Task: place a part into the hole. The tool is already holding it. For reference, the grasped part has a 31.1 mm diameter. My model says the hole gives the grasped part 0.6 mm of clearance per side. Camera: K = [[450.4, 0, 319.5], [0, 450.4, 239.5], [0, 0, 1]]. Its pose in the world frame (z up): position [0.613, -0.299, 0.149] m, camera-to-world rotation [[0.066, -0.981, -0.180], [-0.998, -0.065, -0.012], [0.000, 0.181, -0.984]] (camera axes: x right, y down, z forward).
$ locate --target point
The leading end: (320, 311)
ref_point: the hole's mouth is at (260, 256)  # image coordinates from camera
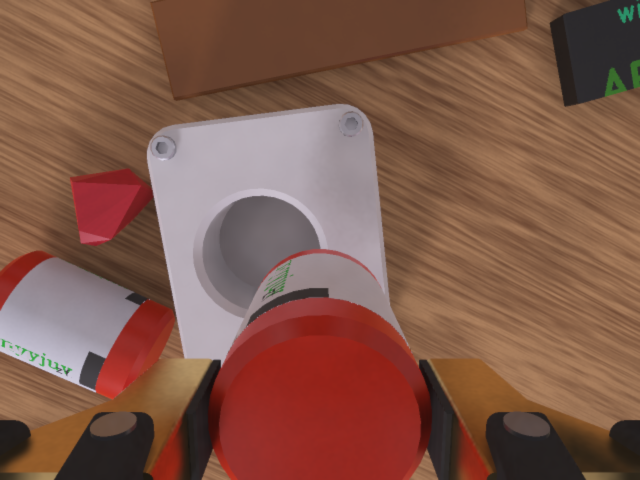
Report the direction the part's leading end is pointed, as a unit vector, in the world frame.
[0.00, 0.00, -1.00]
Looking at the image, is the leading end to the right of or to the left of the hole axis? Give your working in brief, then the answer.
Leading end at (320, 311), hole at (260, 256)
Gap along the axis ≈ 15.1 mm
Pushed straight in, it lands at (320, 292)
Its miss has a component of 66.3 px right
Scale that way ≈ 3.72 px/mm
Offset = 66.3 / 3.72 = 17.8 mm
So: Right
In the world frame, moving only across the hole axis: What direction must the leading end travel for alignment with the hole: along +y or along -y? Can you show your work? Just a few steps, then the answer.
Move right ≈ -17.8 mm, along [-0.18, -0.98, 0.00]
Move to the far side ≈ -5.7 mm, along [-0.98, 0.18, 0.00]
y: -17.8 × -0.98 + -5.7 × 0.18 = 16.4 mm
So: +y
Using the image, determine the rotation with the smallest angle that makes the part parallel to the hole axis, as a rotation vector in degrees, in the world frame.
[0, 0, 0]
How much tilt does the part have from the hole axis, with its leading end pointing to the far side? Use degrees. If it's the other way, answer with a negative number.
0
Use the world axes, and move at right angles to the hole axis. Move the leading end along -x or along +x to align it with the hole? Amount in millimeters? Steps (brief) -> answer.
Move right ≈ -17.8 mm, along [-0.18, -0.98, 0.00]
Move to the far side ≈ -5.7 mm, along [-0.98, 0.18, 0.00]
x: -17.8 × -0.18 + -5.7 × -0.98 = 8.8 mm
So: 8.8 mm +x
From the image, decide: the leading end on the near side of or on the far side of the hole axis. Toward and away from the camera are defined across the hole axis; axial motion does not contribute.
Far side
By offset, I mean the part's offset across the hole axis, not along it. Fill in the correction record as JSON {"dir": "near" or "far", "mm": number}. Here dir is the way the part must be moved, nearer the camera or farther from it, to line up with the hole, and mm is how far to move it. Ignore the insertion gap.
{"dir": "near", "mm": 5.7}
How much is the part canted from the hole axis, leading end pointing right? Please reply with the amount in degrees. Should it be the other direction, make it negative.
0
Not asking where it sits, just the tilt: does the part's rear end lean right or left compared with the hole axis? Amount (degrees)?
0°
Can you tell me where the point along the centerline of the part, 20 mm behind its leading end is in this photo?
(320, 345)
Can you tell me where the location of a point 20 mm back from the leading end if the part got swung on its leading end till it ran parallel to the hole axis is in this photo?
(320, 345)
